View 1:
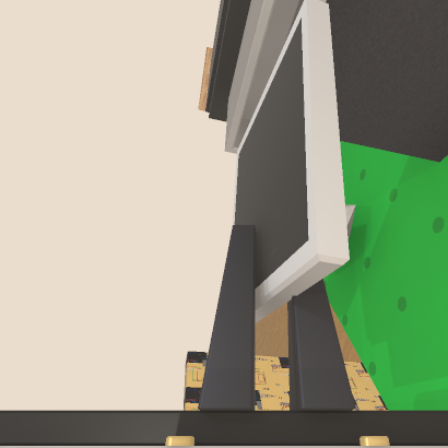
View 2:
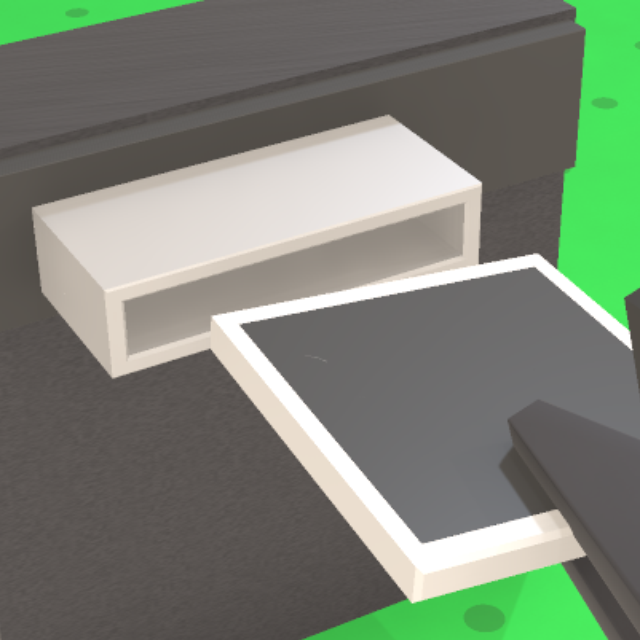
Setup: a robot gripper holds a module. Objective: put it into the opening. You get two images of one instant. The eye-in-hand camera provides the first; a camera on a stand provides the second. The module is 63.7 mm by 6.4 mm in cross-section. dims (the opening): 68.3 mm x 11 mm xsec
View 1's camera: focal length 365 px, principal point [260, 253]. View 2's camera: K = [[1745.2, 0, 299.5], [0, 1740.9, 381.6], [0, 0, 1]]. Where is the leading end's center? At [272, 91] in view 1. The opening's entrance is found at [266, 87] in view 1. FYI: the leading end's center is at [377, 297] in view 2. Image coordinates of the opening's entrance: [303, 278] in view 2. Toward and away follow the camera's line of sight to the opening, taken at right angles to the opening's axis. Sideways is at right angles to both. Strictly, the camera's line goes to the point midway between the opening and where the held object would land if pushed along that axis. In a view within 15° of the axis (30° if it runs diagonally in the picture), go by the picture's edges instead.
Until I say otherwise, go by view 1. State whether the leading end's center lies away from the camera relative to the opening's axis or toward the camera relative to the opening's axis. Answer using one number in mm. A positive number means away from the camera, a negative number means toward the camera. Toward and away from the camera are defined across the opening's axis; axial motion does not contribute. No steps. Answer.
-7.7

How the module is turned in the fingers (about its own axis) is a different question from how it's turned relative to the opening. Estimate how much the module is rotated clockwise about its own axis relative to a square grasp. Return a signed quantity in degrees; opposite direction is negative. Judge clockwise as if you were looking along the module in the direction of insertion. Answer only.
19

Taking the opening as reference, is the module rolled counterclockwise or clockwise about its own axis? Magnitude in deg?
4° clockwise

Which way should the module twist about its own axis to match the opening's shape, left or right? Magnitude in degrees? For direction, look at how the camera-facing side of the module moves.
4° left

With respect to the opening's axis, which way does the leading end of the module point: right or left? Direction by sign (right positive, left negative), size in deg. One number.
1

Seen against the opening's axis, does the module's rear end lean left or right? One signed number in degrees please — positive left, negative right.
1

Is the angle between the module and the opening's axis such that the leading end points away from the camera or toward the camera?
Toward
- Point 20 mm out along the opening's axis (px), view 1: [266, 126]
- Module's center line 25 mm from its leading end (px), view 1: [271, 152]
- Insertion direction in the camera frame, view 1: [0.01, -0.89, 0.46]
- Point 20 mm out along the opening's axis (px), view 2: [360, 330]
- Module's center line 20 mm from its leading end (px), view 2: [432, 353]
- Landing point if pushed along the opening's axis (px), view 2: [342, 266]
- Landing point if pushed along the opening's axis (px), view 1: [272, 67]
